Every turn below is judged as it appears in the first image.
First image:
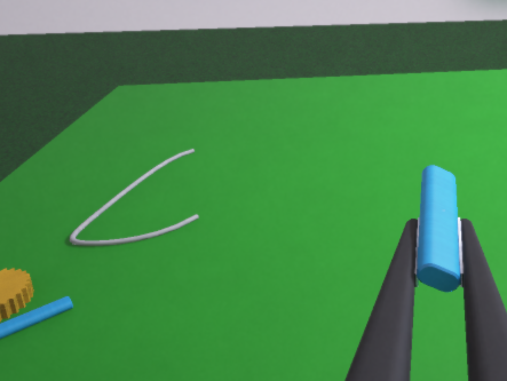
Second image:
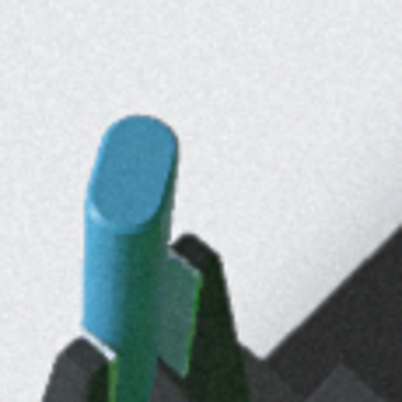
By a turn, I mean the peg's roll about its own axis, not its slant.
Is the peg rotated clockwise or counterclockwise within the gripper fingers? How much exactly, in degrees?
Clockwise, 28 deg
